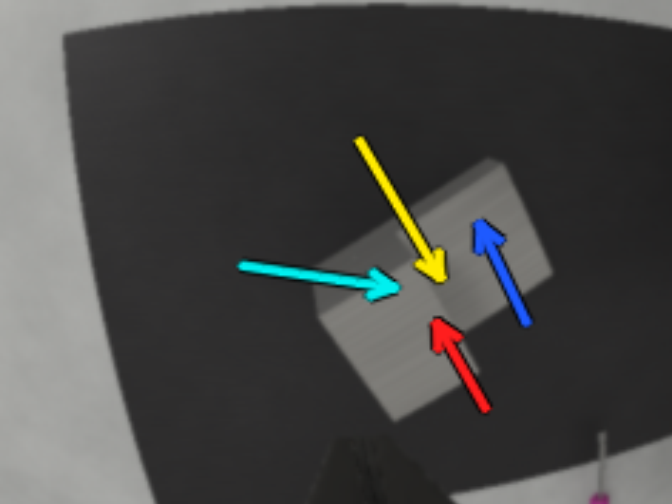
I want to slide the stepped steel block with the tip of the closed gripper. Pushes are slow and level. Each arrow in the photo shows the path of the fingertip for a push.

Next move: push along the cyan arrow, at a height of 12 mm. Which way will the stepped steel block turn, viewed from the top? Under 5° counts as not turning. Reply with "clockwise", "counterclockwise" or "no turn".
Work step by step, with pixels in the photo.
The push goes from (242, 265) to (394, 287).
In the photo, it goes mostly right.
The center of mass is at (420, 295). Projected to the push's height, it's at (416, 290).
The push's line passes through the center of mass.
Pushing right, through the center of mass, slides it with almost no turn.
Answer: no turn
